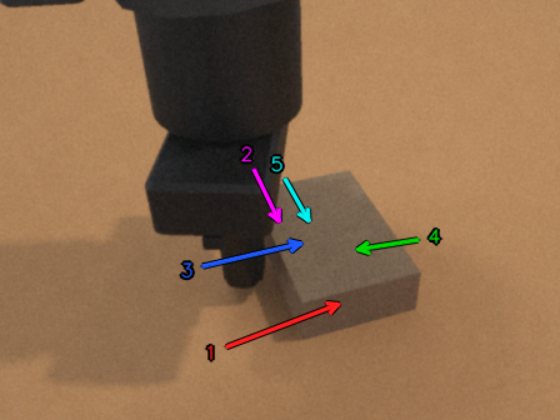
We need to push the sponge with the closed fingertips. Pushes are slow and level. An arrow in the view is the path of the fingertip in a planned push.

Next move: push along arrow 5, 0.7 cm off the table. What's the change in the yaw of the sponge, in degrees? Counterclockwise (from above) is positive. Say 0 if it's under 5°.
0
